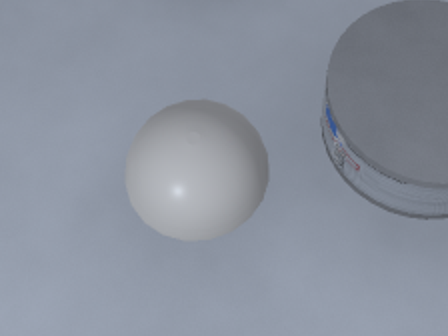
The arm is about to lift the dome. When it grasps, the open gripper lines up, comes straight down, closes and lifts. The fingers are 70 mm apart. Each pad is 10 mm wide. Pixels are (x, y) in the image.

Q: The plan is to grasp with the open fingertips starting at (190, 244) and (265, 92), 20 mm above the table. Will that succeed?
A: No.
